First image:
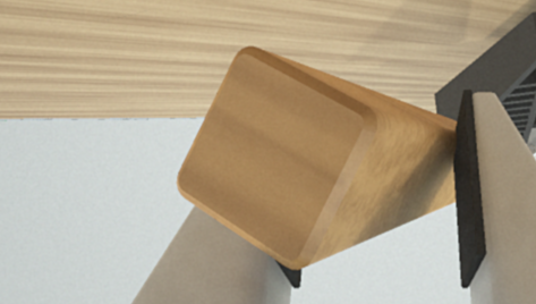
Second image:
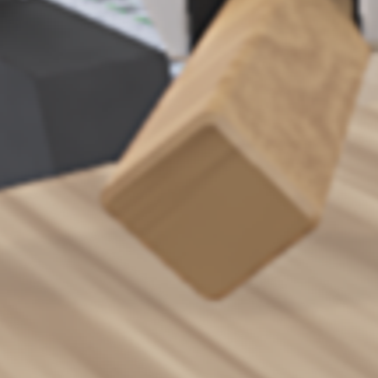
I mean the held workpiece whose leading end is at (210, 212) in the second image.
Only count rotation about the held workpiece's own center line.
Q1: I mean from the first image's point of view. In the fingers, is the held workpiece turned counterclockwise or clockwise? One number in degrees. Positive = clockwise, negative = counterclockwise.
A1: +28
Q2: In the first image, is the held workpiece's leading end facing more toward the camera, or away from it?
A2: away
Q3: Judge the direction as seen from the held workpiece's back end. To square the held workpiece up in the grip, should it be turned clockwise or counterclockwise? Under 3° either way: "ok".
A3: counterclockwise
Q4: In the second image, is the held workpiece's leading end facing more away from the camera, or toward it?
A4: toward
